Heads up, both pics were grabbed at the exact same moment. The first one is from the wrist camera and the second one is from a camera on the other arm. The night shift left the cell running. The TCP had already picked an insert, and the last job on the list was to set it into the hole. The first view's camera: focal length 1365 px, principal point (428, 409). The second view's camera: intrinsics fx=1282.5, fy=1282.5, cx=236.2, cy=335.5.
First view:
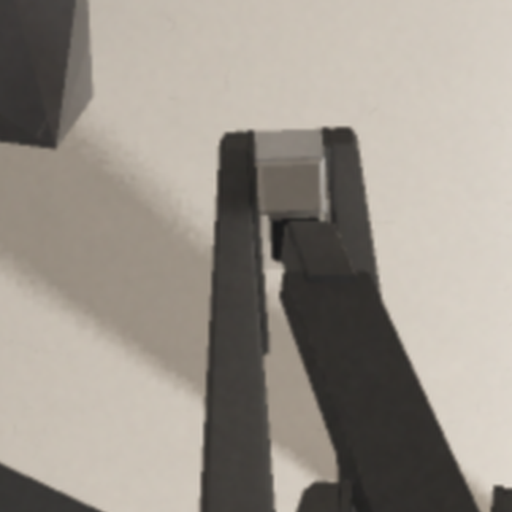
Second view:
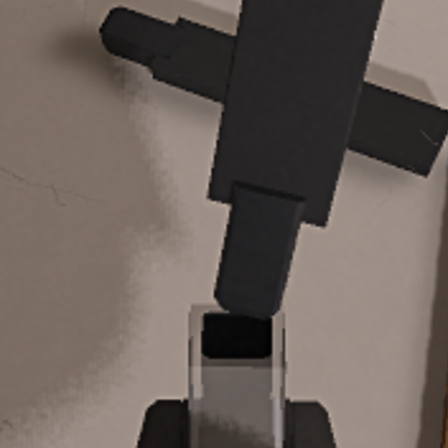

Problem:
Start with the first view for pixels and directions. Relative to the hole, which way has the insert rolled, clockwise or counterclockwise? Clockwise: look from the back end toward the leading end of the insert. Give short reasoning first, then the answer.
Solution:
Across its leading end, its midline runs from (286, 236) to (323, 237)
Matched to the hole, that would run from (286, 239) to (323, 234)
So it's rolled about 10° clockwise
Answer: Clockwise
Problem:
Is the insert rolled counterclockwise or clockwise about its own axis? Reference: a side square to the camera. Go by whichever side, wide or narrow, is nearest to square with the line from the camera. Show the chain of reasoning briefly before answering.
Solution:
Across its leading end, its midline runs from (286, 236) to (323, 237)
Square to the camera, that would run from (287, 244) to (322, 230)
So it's rolled about 27° clockwise
Answer: Clockwise
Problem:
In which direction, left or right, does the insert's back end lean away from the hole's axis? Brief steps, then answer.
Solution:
Leading end at (305, 237)
50 mm back along its center line: (394, 456)
If it were straight, that would be at (327, 476)
The difference has a component of 69.0 px right
At about 8.47 px/mm, that's 69.0 / 8.47 = 8.1 mm
Its back end leans asin(8.1 / 50) = 9° that way, so its leading end points left
Answer: Right
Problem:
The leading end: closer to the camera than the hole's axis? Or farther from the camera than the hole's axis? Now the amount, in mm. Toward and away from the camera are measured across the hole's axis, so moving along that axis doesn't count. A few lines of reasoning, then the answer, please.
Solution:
The first view: leading end at (305, 237), hole at (296, 240)
The second view: leading end at (248, 299), hole at (236, 334)
Let g be the gap along the axis, d the offset away from the first view's camera, and s the offset to the right in the first view
s ≈ 1.3 mm
In the first view it looks -0.3 mm out along the axis: 0.57 g + 0.82 d = -0.3
In the second view it looks 3.8 mm out along the axis: 0.75 g - 0.66 d + 0.02 s = 3.8
Solving: g = 2.9 mm, d = -2.4 mm
Answer: 2.4 mm closer
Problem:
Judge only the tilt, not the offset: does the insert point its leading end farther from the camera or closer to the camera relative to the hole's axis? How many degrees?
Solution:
2° farther
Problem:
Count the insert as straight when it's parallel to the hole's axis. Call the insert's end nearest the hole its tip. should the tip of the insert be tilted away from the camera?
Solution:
no
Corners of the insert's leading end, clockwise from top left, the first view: (288, 220), (326, 221), (320, 253), (283, 253)
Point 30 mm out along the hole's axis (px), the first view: (307, 369)
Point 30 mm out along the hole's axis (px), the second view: (237, 93)
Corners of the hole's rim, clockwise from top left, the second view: (202, 311), (271, 312), (273, 358), (200, 358)
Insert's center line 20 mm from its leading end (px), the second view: (282, 142)
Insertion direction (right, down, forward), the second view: [0.00, 0.75, 0.66]
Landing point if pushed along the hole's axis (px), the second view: (247, 320)
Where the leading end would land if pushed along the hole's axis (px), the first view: (303, 225)
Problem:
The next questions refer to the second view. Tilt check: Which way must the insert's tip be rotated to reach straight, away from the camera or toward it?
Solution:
The tip must be rotated 2° away from the camera.
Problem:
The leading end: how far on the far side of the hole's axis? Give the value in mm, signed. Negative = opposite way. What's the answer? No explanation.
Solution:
2.4
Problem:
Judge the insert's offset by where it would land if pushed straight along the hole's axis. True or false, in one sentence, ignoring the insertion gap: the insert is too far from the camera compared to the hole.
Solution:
True, it is too far from the camera.
